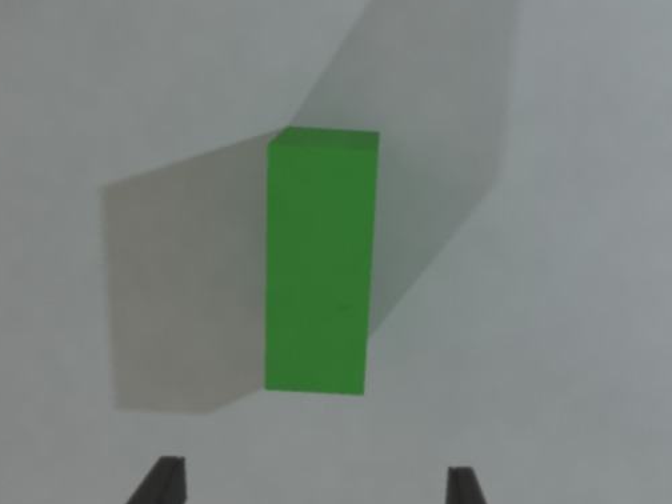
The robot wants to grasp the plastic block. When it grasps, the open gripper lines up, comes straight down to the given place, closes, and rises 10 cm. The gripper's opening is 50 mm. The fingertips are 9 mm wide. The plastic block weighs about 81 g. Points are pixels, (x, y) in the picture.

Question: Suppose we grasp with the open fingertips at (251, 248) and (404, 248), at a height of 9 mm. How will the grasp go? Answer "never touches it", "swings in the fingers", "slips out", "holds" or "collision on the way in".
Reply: holds
